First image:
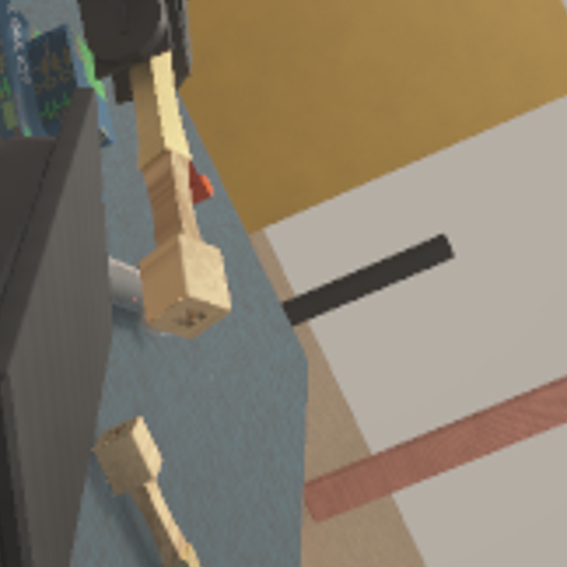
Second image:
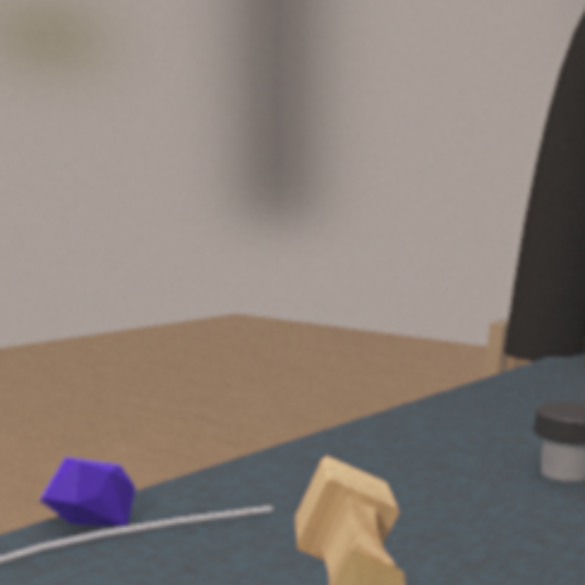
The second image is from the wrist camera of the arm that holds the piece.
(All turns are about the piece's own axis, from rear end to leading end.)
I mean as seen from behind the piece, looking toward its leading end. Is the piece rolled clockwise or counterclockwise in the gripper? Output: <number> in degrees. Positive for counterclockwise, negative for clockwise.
-24
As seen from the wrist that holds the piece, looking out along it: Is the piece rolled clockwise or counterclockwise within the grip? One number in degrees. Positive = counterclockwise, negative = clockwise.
-24
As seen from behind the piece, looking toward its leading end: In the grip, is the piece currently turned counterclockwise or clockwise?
clockwise
